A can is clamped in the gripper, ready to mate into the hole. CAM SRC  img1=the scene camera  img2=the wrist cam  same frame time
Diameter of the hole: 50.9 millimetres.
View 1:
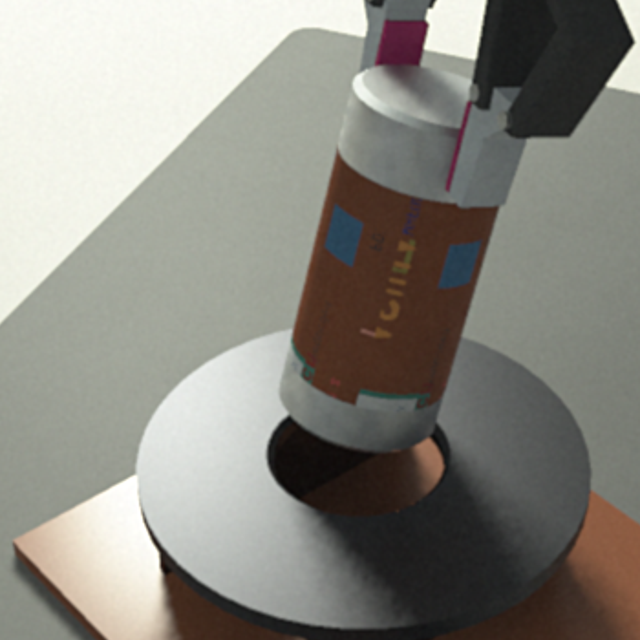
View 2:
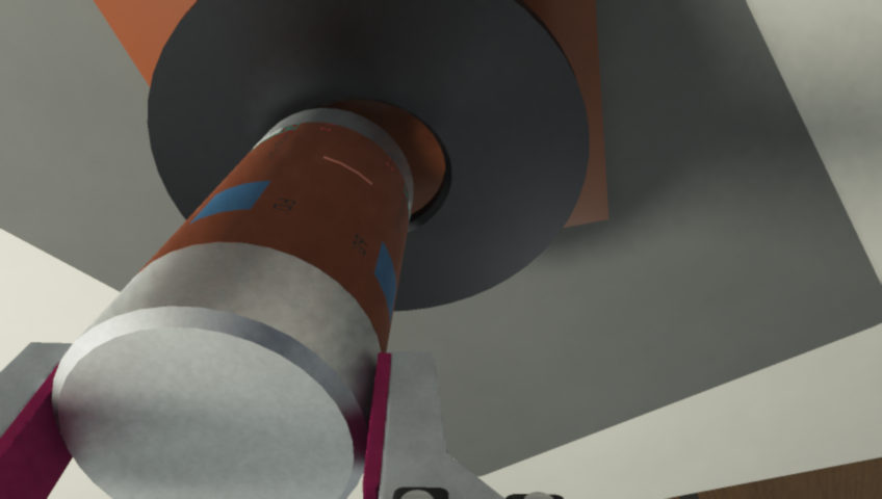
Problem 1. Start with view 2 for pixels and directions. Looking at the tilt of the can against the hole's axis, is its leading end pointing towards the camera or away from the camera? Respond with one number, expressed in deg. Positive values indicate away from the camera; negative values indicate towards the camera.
+15
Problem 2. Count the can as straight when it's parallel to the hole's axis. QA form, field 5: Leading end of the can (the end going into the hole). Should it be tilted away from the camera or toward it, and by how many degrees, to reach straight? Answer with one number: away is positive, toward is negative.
-15°
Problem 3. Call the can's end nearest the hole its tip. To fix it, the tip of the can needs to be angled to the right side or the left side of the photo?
It needs to be angled to the left side.
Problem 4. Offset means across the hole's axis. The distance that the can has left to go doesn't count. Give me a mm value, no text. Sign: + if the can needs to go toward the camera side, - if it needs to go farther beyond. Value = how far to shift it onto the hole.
-1
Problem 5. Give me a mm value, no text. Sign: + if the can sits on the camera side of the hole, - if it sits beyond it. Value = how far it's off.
1
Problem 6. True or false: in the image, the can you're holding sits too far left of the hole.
True
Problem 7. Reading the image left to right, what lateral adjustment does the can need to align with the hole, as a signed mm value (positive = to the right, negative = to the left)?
+9 mm
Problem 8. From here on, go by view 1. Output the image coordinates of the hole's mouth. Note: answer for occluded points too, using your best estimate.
(358, 452)
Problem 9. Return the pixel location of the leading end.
(355, 410)
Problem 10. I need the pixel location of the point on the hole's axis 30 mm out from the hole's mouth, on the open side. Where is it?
(359, 373)
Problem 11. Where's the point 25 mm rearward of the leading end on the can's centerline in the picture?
(375, 338)
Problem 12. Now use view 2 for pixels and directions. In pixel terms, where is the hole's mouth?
(364, 175)
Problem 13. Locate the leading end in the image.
(334, 185)
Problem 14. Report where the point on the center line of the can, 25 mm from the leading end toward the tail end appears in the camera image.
(316, 221)
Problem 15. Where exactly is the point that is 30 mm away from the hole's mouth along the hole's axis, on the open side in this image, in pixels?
(356, 241)
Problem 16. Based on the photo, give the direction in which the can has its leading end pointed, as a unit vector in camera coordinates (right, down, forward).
[0.02, -0.49, 0.87]
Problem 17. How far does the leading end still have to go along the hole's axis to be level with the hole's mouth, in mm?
9 mm
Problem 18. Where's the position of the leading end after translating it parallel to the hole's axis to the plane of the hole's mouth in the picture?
(337, 167)
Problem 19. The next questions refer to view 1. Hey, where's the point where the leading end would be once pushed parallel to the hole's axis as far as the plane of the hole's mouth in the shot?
(355, 432)
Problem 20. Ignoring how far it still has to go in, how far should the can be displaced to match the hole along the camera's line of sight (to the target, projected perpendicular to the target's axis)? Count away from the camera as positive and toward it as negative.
-9 mm
